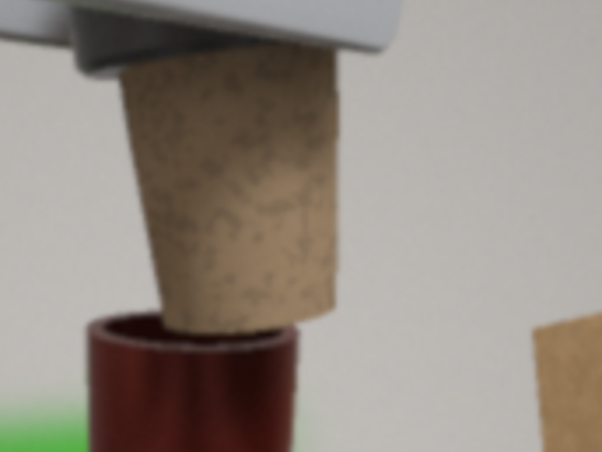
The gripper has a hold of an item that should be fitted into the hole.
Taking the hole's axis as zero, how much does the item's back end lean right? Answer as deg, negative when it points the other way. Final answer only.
-8
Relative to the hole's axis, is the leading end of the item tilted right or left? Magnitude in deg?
Right, 8°
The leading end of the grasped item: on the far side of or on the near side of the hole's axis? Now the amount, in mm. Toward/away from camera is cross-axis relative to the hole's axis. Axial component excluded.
Unclear from this view: probably between 15.0 mm to the near side and 4.0 mm to the near side. I'd look again from closer, or from another side.
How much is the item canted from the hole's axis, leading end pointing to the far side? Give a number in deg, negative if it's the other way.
1
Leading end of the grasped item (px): (249, 312)
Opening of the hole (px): (192, 327)
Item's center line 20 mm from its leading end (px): (233, 141)
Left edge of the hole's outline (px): (103, 325)
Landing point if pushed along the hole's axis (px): (247, 347)
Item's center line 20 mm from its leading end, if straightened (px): (256, 140)
